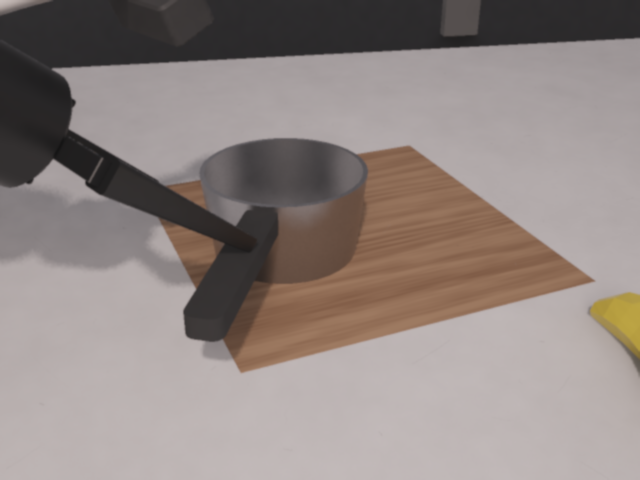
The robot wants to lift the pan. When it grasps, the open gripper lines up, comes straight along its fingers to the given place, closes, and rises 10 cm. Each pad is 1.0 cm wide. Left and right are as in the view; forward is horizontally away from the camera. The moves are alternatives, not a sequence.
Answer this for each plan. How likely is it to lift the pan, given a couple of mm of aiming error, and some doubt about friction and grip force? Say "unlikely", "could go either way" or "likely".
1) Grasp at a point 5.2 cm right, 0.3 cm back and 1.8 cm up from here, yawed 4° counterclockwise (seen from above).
unlikely
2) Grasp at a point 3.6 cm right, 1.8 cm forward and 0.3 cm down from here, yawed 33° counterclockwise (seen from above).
could go either way
